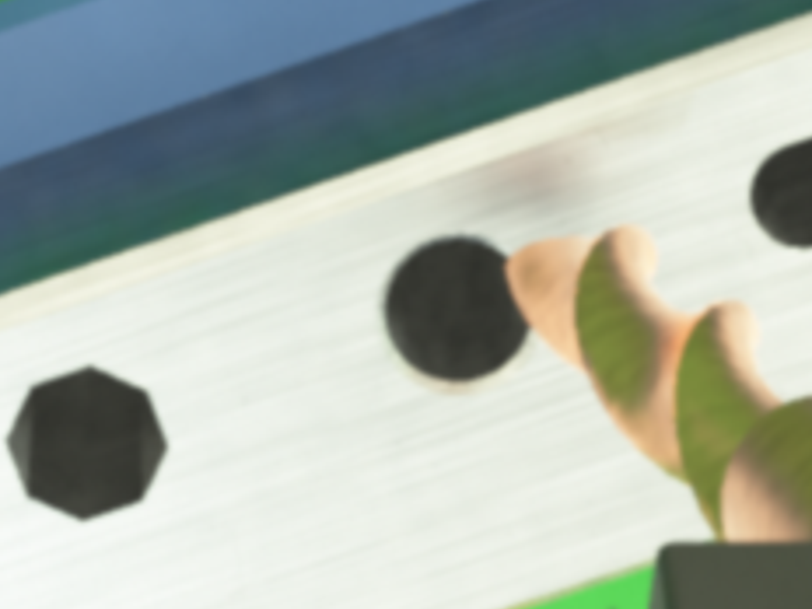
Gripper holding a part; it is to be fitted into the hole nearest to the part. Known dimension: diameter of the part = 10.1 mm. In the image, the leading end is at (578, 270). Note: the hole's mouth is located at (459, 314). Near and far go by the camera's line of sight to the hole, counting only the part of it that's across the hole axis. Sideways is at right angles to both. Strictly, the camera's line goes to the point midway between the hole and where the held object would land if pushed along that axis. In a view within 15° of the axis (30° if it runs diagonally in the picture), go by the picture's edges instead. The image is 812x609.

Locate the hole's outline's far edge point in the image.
(485, 382)

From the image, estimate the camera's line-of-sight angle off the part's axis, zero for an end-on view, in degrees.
15°

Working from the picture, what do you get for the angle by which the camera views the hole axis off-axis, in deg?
26°

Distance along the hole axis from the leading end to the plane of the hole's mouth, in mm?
5.7 mm

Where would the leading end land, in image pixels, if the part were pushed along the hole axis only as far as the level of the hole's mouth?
(562, 236)

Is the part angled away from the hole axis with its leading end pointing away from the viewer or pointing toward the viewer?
Away

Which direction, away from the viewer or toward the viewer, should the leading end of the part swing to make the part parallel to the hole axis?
Toward

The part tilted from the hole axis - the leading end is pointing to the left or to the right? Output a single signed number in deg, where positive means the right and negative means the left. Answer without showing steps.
-5

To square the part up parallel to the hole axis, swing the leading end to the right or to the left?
Right

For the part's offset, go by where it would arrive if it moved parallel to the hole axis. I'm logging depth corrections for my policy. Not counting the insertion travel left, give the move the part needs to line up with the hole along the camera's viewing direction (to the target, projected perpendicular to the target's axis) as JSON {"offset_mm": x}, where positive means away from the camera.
{"offset_mm": 2.9}
